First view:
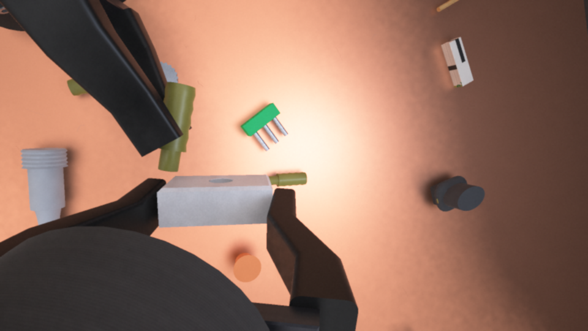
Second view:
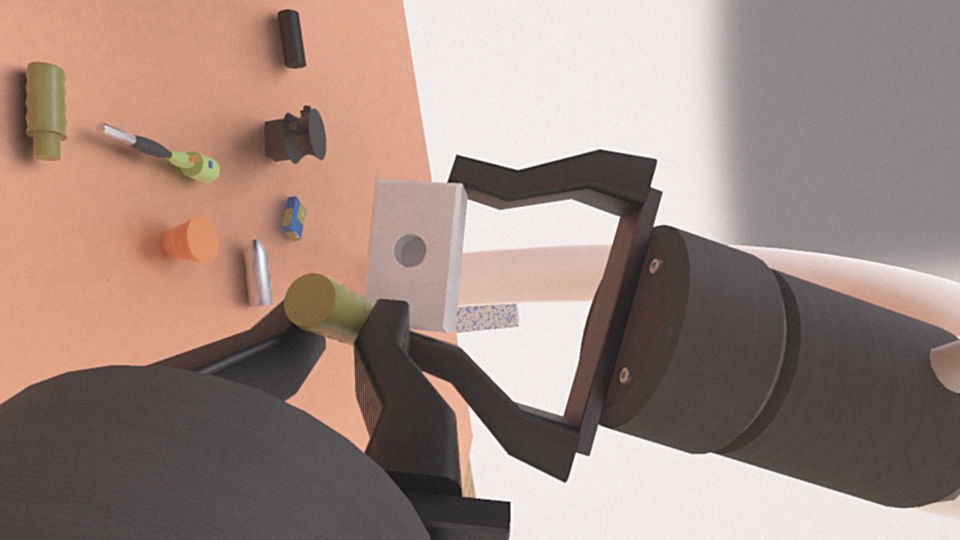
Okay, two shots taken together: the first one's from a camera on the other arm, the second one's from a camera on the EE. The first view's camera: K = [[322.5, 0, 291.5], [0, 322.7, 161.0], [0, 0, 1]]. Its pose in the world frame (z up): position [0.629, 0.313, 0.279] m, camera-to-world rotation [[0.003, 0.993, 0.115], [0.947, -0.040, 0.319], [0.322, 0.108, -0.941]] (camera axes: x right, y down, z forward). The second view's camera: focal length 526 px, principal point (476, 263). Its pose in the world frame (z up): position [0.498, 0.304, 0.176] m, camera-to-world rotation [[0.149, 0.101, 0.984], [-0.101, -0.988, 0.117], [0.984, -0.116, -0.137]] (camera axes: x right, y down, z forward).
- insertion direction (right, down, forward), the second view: [0.11, 0.11, 0.99]
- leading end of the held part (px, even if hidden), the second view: (372, 328)
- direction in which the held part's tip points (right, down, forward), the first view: [-0.17, 0.98, 0.04]
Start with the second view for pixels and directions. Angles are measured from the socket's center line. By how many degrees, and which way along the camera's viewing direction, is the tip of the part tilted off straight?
5.9° toward the camera
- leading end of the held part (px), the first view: (168, 170)
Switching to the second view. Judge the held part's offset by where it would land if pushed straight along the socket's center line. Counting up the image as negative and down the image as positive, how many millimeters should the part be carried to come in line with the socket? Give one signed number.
-25 mm
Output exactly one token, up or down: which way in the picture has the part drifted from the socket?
down
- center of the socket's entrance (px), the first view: (221, 180)
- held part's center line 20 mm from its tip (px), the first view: (174, 127)
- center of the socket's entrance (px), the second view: (409, 250)
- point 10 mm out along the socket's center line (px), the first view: (220, 158)
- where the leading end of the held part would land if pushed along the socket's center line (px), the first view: (168, 177)
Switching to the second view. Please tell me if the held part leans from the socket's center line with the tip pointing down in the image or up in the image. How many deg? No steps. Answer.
9.6° down
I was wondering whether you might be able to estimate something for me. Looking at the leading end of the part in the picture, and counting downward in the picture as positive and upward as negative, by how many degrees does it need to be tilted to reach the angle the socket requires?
-9.6°
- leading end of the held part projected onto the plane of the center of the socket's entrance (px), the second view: (375, 328)
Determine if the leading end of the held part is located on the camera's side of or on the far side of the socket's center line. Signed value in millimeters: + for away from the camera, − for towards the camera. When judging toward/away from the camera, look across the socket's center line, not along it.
+5
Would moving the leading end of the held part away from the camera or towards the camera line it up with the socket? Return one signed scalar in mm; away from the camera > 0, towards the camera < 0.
-5
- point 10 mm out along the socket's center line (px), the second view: (401, 246)
